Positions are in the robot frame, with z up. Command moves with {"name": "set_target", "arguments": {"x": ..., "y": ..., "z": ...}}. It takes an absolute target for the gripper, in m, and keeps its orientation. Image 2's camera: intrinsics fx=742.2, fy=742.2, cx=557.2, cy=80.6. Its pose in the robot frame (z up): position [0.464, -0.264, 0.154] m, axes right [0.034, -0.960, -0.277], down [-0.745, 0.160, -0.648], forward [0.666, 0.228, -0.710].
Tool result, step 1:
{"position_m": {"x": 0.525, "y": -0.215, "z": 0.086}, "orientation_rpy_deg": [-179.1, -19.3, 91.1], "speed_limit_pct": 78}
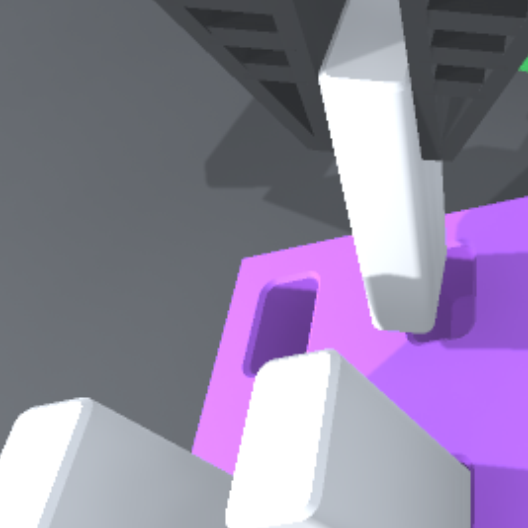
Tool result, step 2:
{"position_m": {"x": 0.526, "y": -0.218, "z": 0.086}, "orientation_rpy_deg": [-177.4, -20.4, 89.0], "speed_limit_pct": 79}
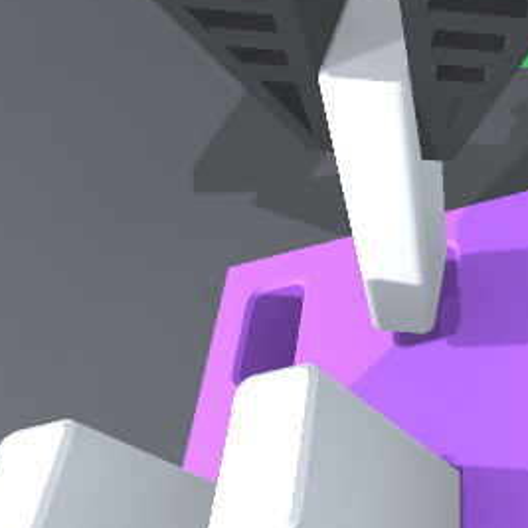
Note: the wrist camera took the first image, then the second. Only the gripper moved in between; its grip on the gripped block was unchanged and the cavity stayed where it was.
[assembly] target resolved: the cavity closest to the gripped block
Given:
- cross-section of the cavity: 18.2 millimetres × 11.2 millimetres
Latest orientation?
[-177.4, -20.4, 89.0]

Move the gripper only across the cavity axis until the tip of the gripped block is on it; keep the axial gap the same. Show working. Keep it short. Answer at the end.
Now at {"x": 0.526, "y": -0.218, "z": 0.086}
Move by {"x": 0.001, "y": -0.001, "z": 0.000}
x: 0.526 + 0.001 = 0.527
y: -0.218 - 0.001 = -0.219
z: 0.086 + 0.000 = 0.086
So: {"name": "set_target", "arguments": {"x": 0.527, "y": -0.219, "z": 0.086}}

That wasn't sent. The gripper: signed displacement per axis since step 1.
{"x": 0.001, "y": -0.003, "z": 0.000}
